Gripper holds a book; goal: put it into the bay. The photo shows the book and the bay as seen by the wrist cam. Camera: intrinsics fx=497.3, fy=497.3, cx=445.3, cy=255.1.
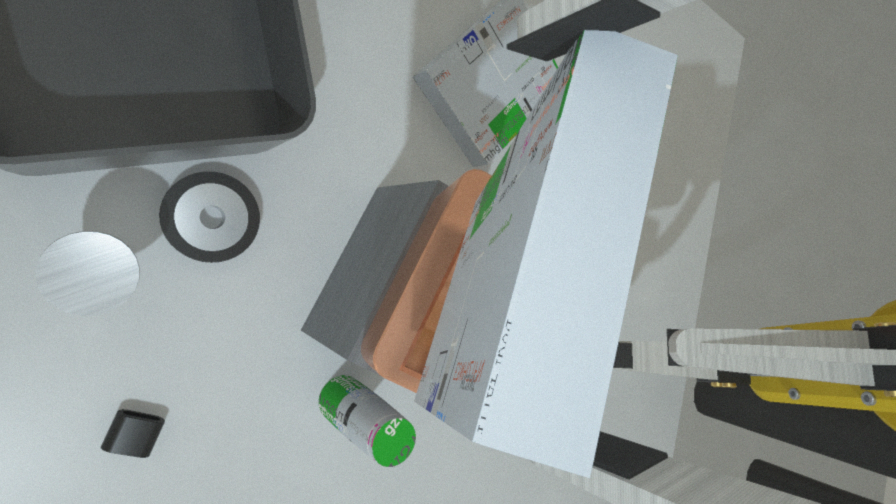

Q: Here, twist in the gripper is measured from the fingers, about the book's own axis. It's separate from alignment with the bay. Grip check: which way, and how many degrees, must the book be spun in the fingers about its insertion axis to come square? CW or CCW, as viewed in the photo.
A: CCW 21°

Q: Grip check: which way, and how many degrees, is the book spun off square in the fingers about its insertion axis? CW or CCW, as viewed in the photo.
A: CW 21°

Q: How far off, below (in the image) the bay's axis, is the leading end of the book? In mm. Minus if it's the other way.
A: 4.5

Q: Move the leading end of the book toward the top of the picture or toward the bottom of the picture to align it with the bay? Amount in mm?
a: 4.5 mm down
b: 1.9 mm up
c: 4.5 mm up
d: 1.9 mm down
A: c

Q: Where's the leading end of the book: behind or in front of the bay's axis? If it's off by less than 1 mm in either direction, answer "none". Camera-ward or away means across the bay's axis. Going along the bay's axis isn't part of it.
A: in front

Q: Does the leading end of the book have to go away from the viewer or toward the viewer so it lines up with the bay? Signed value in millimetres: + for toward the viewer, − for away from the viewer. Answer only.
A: -7.5

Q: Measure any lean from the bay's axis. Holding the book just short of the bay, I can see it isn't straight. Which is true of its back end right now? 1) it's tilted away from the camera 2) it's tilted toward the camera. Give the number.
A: 2

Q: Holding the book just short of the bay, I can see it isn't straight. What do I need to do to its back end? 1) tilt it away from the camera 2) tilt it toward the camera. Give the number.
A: 1

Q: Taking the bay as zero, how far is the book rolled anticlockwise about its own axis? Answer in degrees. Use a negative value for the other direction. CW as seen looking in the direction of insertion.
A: 8

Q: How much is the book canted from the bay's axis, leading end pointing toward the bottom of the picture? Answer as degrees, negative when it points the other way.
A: 8

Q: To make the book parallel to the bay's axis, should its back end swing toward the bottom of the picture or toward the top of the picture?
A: down
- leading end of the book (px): (470, 304)
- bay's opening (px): (466, 292)
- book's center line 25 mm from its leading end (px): (486, 293)
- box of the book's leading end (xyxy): [413, 202, 520, 417]
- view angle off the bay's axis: 18°
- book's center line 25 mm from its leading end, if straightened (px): (496, 303)
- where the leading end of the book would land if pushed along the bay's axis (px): (449, 304)
